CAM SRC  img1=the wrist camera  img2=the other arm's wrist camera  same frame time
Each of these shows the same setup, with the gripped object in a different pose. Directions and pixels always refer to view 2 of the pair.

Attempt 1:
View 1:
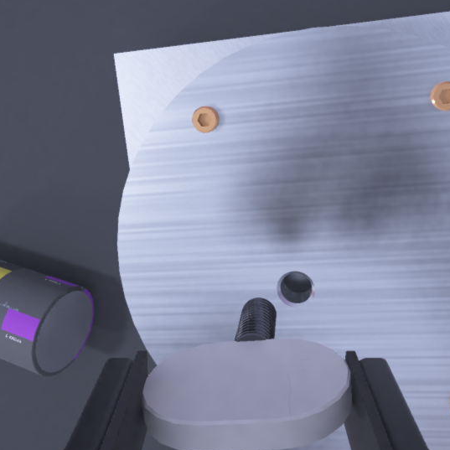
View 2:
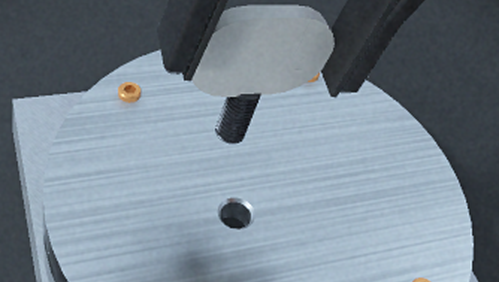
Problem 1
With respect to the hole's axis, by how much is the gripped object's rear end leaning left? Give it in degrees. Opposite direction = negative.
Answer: -4
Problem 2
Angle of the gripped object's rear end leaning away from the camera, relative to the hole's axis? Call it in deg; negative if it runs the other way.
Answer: 2
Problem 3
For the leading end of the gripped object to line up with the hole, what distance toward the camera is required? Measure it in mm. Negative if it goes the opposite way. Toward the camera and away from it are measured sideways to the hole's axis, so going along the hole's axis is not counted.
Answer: 2
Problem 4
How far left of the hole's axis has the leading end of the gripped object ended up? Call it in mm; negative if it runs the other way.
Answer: 6
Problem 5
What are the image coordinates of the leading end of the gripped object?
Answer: (229, 133)
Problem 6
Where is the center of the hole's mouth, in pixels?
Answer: (236, 213)

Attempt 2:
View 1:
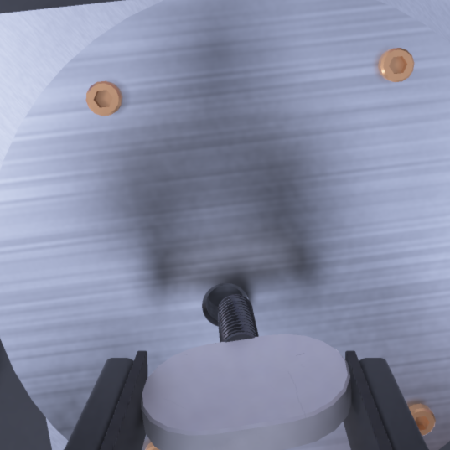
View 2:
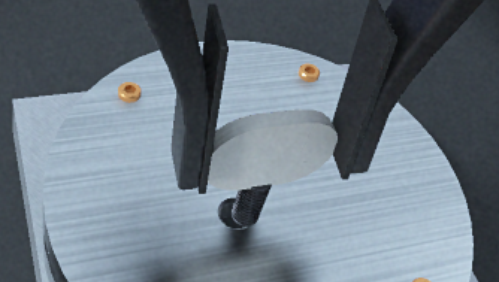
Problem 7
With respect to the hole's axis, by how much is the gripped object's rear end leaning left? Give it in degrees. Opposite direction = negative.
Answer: -2
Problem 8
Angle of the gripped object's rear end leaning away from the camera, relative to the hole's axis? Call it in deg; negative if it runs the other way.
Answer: -1
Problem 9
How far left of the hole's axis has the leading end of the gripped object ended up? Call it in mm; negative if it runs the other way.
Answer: -2
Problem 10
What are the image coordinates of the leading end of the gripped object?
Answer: (244, 214)
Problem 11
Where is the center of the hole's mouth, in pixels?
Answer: (236, 213)

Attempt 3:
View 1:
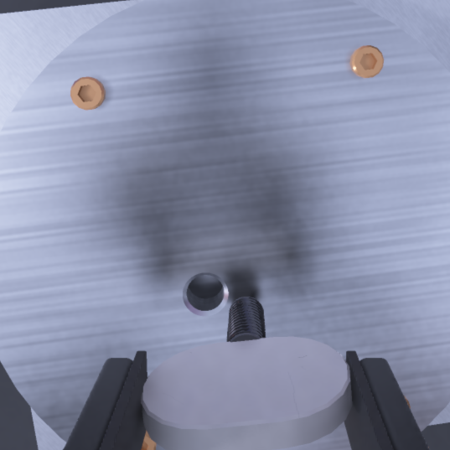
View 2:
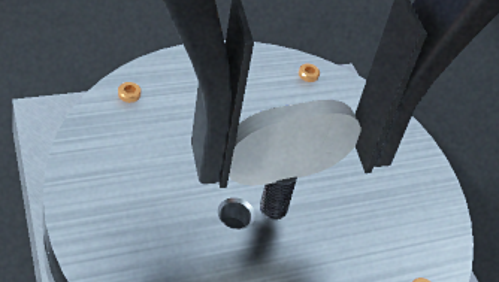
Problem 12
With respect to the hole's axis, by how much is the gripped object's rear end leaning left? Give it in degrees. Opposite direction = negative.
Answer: 3
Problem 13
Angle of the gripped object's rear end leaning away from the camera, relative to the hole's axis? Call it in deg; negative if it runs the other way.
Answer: -3
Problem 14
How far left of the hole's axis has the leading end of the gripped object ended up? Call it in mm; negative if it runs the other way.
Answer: -7
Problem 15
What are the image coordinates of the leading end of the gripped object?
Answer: (273, 208)
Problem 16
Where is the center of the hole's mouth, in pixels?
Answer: (236, 213)

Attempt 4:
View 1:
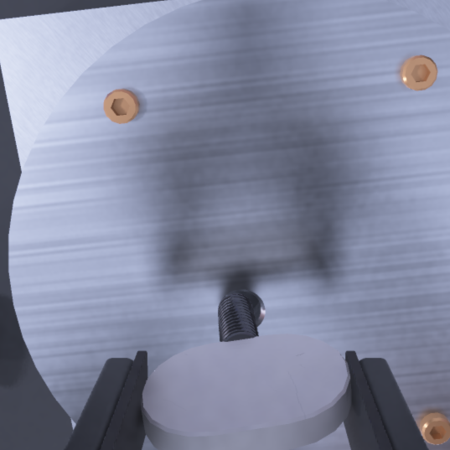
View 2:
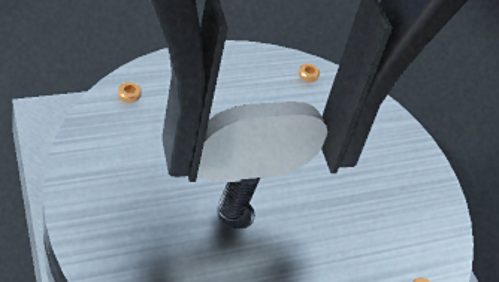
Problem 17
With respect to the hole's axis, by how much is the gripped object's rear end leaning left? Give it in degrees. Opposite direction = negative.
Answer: -4
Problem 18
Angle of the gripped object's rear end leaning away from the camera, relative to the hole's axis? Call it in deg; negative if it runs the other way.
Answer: 2
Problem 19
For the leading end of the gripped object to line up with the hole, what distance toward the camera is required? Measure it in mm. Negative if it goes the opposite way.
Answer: 0
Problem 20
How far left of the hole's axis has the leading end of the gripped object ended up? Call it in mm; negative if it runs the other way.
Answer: 1
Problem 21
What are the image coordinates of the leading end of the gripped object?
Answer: (230, 210)
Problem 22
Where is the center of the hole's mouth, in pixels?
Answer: (236, 213)
